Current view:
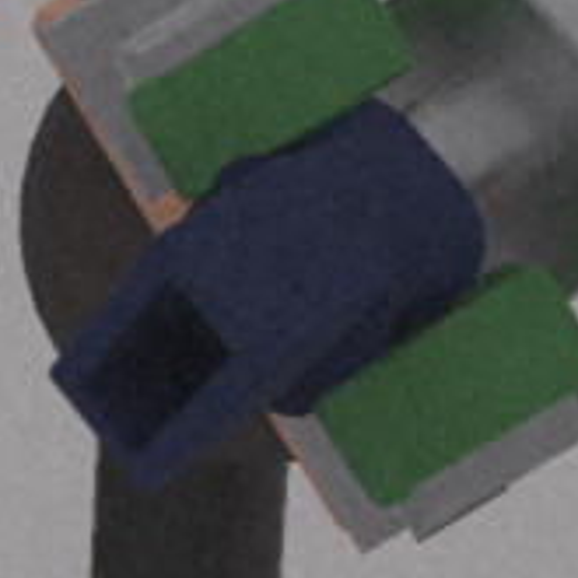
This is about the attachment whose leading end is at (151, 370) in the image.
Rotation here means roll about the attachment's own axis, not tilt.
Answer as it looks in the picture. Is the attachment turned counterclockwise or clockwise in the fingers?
Counterclockwise
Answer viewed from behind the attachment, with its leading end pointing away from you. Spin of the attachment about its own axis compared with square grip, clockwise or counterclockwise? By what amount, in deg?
Clockwise, 13°
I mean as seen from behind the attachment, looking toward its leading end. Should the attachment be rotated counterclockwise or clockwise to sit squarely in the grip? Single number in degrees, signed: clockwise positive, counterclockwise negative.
-13
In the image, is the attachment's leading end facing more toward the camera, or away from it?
Toward
